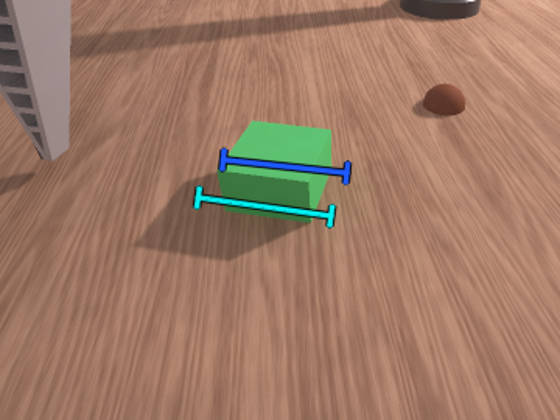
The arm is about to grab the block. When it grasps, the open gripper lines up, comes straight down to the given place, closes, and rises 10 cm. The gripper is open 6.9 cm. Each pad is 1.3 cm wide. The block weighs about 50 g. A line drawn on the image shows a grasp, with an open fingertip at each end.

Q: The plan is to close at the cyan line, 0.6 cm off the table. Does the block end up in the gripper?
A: Yes
